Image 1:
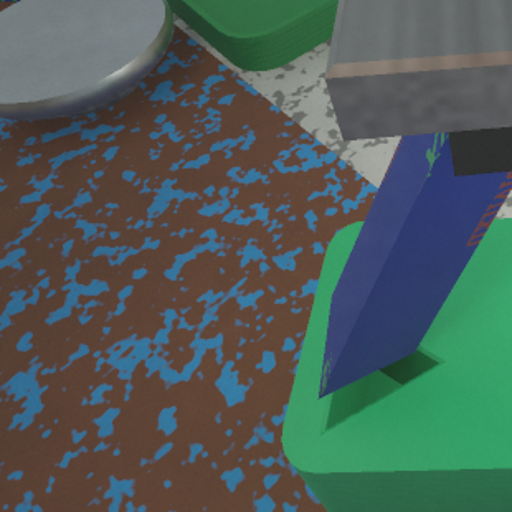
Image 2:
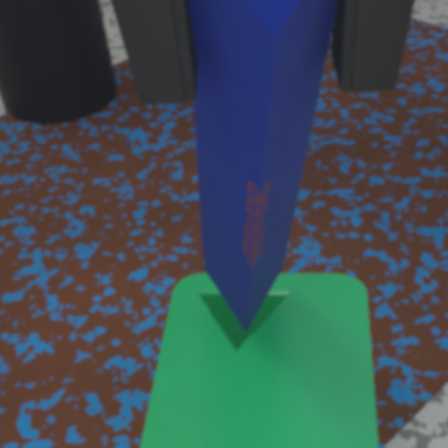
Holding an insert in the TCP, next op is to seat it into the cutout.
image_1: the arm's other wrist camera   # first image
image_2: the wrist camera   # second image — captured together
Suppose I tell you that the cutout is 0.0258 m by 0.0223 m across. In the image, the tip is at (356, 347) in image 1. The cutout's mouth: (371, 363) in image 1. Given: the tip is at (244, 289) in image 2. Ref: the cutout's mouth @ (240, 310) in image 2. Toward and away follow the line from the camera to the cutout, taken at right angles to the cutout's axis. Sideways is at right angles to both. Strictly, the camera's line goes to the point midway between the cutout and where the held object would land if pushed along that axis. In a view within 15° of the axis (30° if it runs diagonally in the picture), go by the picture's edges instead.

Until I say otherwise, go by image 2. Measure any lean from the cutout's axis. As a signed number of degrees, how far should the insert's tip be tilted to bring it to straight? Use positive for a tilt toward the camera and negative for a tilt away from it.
+24.5°
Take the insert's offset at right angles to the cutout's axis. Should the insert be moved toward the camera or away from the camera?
toward the camera
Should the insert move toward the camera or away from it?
toward
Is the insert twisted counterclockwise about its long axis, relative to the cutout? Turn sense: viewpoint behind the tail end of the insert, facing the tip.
yes
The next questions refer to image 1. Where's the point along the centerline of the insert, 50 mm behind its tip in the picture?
(430, 200)
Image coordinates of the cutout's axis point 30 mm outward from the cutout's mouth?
(346, 297)
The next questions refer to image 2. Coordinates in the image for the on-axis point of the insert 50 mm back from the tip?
(252, 188)
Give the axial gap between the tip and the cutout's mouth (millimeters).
6 mm
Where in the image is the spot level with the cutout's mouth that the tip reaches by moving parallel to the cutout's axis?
(245, 303)
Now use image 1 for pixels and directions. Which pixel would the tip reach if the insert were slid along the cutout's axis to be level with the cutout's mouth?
(360, 357)
